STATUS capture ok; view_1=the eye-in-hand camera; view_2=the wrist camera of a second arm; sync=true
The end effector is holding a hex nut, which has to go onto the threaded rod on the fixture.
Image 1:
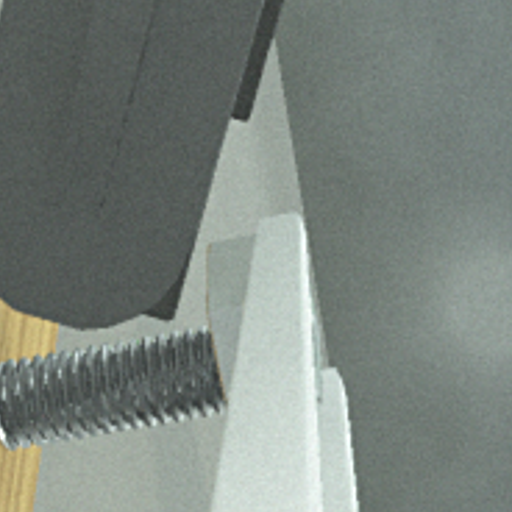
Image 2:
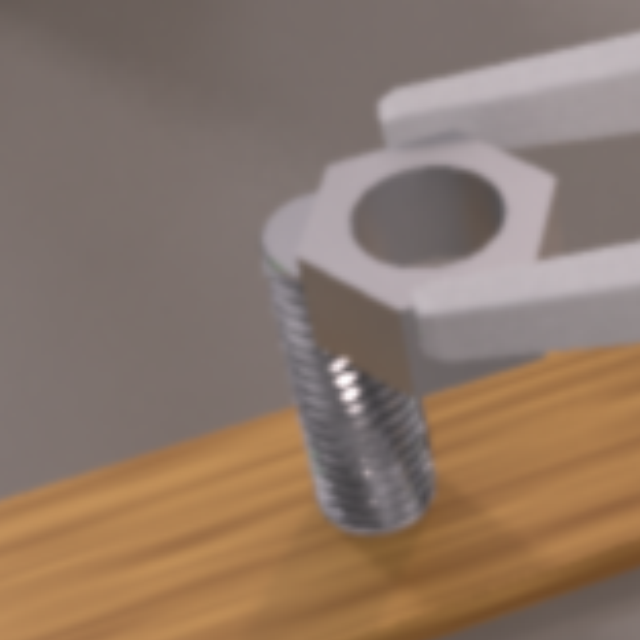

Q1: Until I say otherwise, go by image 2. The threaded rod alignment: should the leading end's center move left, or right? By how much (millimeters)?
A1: left, 8.6 mm

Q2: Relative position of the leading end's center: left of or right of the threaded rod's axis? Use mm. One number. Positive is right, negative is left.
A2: +8.6

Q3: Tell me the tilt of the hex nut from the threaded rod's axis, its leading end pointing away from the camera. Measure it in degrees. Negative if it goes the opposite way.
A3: 0

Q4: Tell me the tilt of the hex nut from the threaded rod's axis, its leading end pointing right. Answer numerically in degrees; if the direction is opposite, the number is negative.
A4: 0

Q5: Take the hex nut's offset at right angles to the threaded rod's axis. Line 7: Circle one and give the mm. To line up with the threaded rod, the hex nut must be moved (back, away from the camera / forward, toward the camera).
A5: Back, away from the camera, 12.3 mm

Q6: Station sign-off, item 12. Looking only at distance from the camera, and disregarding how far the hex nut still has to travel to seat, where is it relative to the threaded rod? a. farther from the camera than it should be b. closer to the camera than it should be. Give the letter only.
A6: b
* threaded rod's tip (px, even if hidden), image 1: (249, 363)
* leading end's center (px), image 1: (225, 329)
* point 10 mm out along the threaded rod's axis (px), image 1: (322, 350)
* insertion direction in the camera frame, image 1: [-0.98, 0.19, 0.08]
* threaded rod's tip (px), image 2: (325, 231)
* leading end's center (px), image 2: (442, 308)
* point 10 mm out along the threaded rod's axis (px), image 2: (307, 142)
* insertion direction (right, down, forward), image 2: [0.03, 0.70, 0.71]
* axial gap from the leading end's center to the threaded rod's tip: 0.2 mm
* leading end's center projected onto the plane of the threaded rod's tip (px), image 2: (442, 309)
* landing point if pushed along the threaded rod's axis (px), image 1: (224, 329)

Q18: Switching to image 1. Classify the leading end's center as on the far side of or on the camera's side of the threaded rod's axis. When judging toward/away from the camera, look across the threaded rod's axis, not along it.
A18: camera's side

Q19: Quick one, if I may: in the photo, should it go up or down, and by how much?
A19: Down, 4.6 mm

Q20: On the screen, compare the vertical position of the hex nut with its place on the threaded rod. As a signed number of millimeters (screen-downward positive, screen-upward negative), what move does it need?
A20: +4.6 mm
